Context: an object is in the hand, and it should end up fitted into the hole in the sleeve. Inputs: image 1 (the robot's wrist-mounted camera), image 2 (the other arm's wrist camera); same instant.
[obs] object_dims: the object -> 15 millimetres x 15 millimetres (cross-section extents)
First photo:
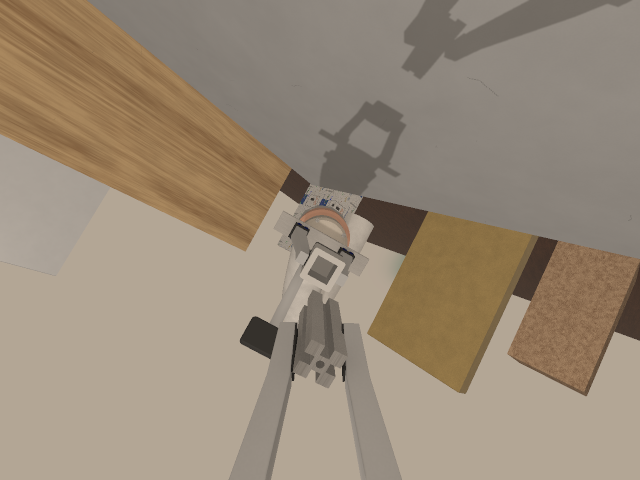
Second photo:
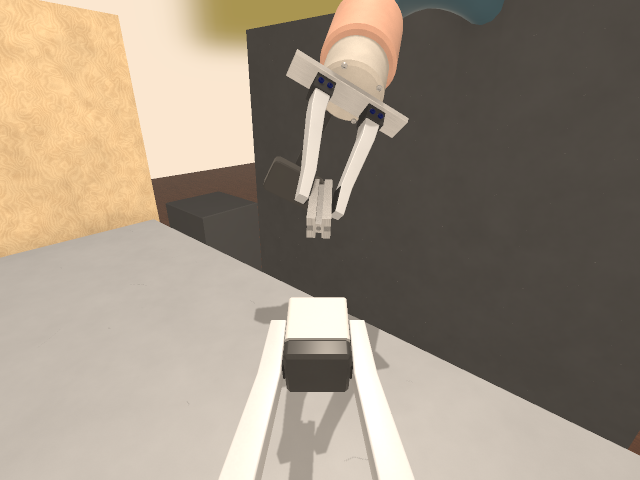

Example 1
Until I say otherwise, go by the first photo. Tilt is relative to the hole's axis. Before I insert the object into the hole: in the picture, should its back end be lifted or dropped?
Lifted
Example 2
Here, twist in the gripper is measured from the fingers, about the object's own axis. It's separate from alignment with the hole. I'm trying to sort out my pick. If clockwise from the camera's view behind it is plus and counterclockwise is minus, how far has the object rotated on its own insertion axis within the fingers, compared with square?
27.3°
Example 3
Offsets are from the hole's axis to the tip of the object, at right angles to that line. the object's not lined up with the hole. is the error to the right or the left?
to the left
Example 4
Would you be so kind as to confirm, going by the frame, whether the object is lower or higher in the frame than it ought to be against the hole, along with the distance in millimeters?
Lower, 4.0 mm
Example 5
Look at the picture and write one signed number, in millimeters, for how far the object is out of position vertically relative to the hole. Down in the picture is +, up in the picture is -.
+4.0 mm
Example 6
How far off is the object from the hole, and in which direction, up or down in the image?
4.0 mm down
